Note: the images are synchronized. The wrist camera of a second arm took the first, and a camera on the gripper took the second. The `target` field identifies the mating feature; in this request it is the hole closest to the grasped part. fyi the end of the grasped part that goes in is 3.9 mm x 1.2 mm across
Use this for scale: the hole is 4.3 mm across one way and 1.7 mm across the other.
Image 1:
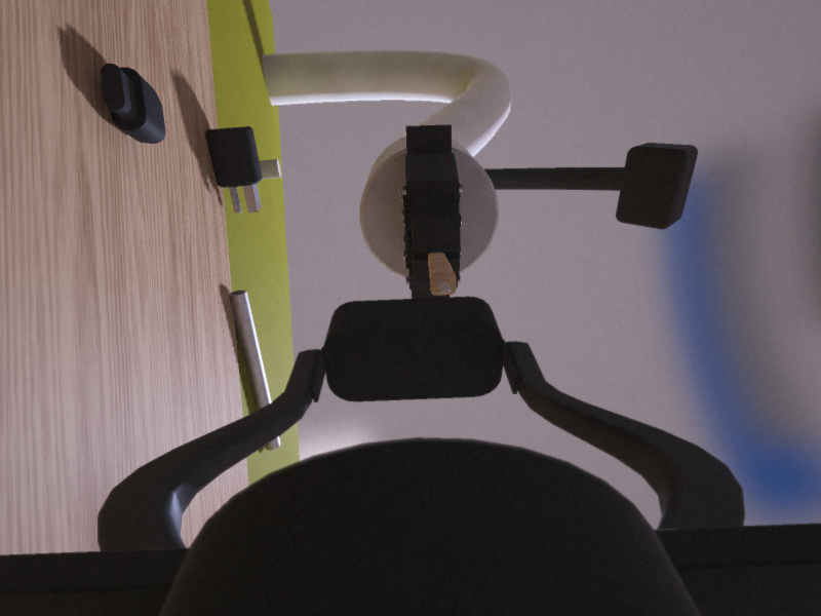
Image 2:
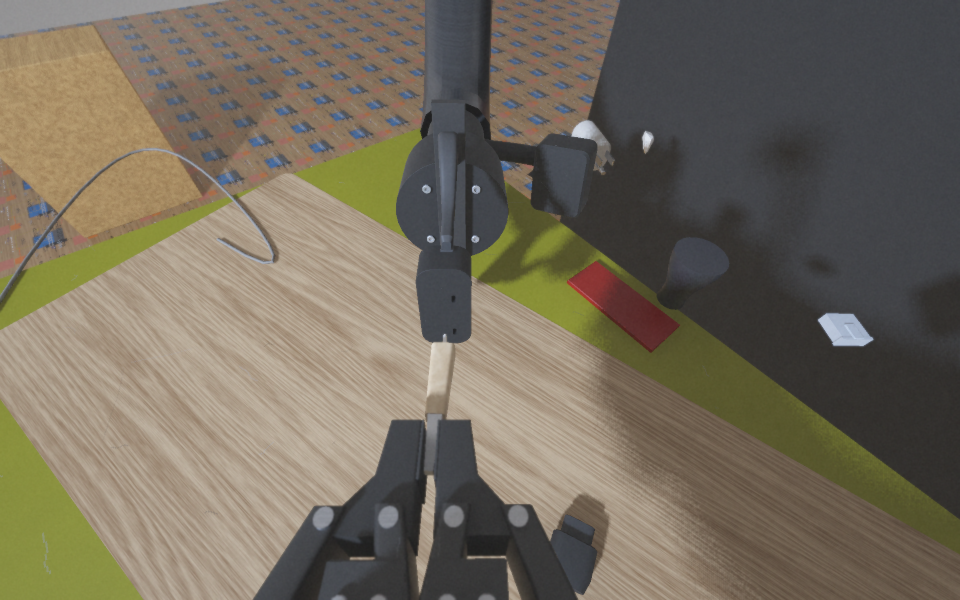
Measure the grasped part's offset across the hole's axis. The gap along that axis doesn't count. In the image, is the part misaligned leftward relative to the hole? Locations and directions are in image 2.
Yes
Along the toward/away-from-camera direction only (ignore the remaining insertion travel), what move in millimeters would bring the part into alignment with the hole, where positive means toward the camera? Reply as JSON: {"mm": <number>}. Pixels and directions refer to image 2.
{"mm": -4.7}
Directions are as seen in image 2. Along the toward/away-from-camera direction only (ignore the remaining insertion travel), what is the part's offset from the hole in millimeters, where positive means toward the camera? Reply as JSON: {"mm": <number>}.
{"mm": 4.7}
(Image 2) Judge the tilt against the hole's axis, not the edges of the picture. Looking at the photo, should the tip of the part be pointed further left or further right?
It should be pointed further left.
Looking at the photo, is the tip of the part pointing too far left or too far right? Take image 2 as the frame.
It's pointing too far right.
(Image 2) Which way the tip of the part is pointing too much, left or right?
It points too much to the right.
